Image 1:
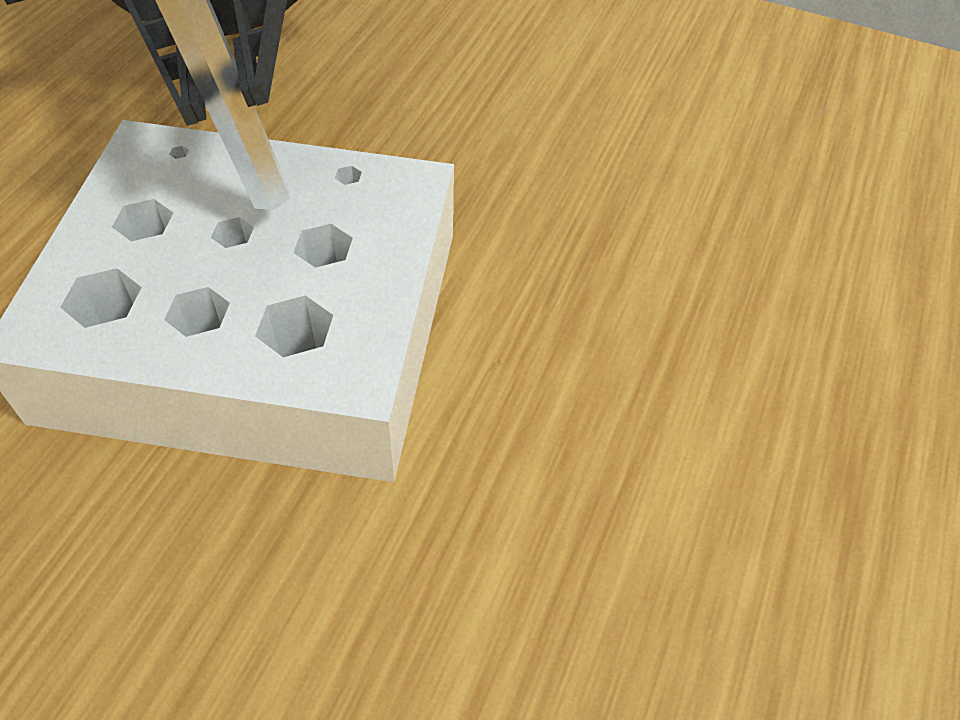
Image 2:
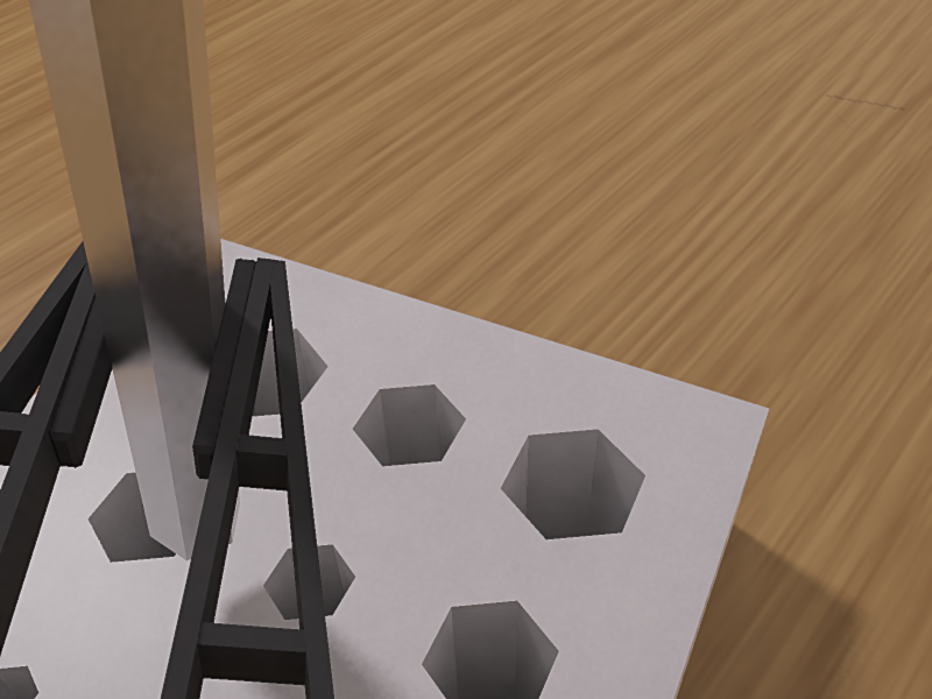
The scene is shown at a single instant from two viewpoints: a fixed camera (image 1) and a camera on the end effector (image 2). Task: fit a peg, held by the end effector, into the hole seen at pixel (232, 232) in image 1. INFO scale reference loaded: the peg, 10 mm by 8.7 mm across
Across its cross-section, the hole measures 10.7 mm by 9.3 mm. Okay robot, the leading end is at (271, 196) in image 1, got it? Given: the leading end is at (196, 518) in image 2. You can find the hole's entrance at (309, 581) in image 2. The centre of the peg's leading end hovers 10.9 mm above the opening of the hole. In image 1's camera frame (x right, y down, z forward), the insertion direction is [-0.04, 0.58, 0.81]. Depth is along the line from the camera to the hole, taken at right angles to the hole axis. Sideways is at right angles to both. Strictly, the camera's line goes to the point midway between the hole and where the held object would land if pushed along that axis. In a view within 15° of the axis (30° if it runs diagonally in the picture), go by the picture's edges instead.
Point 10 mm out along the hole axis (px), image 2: (296, 534)
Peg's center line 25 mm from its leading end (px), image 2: (176, 383)
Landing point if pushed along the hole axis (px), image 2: (217, 570)
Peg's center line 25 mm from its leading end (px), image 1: (232, 109)
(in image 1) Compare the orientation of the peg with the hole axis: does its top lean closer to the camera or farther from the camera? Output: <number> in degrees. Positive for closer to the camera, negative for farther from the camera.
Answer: -5
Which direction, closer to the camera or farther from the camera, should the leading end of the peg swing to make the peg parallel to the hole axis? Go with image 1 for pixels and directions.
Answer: Farther
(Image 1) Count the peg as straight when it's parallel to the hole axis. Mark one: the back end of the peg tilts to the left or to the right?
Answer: left
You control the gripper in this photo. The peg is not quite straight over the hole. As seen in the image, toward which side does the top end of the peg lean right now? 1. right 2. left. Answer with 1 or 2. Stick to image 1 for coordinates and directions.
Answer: 2
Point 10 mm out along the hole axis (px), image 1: (224, 202)
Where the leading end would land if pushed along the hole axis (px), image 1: (278, 228)
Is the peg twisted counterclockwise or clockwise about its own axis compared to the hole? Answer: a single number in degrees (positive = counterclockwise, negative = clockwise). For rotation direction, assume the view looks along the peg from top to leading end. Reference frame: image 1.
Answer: 24
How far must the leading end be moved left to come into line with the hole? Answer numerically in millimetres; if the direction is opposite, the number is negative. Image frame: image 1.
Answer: 11.0
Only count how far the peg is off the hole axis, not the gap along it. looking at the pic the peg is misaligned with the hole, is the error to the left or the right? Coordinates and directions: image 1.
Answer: to the right
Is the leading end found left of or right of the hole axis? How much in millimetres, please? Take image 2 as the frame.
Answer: 9.4 mm left
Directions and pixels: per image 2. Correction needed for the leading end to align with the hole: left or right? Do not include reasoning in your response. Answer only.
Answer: Right
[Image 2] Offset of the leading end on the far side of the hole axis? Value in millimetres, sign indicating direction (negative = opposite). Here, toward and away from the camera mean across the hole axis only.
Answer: 5.9
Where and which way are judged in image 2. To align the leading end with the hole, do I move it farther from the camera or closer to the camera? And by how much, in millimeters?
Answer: 5.9 mm closer
